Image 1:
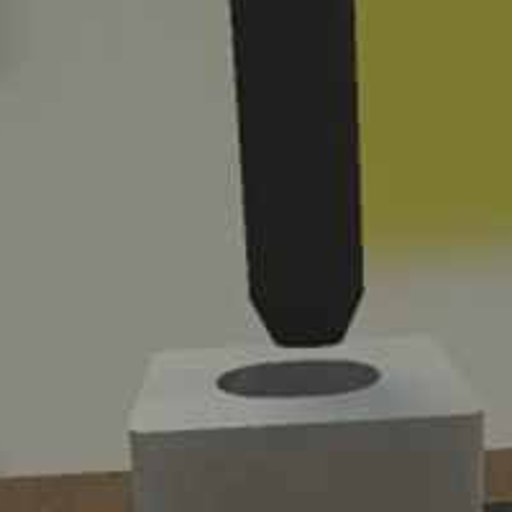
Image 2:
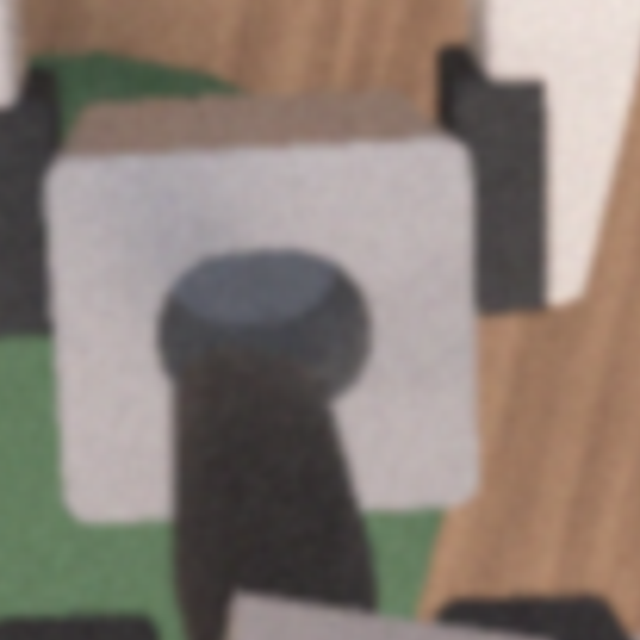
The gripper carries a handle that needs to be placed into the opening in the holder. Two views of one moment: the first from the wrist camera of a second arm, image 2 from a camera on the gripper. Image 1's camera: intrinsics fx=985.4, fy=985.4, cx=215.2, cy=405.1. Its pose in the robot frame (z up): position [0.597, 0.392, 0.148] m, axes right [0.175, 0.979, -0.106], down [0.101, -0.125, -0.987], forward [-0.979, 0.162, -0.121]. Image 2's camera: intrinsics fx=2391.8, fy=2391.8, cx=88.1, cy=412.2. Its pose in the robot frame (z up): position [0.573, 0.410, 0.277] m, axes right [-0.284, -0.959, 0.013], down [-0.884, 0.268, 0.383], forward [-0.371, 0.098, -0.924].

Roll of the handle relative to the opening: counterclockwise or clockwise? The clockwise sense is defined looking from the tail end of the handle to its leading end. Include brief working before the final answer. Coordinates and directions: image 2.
Across its leading end, its midline runs from [202, 382] to [295, 396]
Matched to the opening, that would run from [202, 391] to [296, 387]
So it's rolled about 12° clockwise
Final answer: Clockwise
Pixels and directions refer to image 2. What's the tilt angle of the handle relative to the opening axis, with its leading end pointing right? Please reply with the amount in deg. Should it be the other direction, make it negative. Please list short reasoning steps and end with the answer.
Leading end at [249, 389]
30 mm back along its center line: [267, 525]
If it were straight, that would be at [263, 511]
The difference has a component of 3.5 px right
At about 20.64 px/mm, that's 3.5 / 20.64 = 0.2 mm
Its tail end leans asin(0.2 / 30) = 0° that way
Final answer: 0
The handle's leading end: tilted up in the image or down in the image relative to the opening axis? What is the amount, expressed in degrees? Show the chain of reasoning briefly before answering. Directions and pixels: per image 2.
Leading end at [249, 389]
30 mm back along its center line: [267, 525]
If it were straight, that would be at [263, 511]
The difference has a component of 13.1 px down in the image
At about 19.96 px/mm, that's 13.1 / 19.96 = 0.7 mm
Its tail end leans asin(0.7 / 30) = 1° that way, so its leading end points up in the image
Final answer: Up, 1 degree
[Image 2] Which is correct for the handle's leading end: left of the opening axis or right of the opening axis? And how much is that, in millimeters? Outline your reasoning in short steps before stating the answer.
Leading end at [249, 389], opening at [264, 334]
Gap along the axis ≈ 2.2 mm
Pushed straight in, it lands at [248, 382]
Its miss has a component of 15.2 px left
Scale that way ≈ 16.28 px/mm
Offset = 15.2 / 16.28 = 0.9 mm
Final answer: Left, 0.9 mm
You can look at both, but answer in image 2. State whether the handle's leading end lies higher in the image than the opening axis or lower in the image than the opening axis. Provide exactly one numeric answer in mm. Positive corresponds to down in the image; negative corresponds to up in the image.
3.0
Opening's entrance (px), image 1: [298, 377]
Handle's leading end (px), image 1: [308, 342]
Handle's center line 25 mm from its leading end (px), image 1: [292, 23]
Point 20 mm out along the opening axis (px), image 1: [286, 123]
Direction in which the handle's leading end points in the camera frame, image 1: [0.07, 0.96, 0.28]
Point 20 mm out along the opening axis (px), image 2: [275, 400]
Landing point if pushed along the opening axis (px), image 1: [309, 367]
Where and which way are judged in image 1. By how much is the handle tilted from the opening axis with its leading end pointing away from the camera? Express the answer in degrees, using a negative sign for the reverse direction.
-1
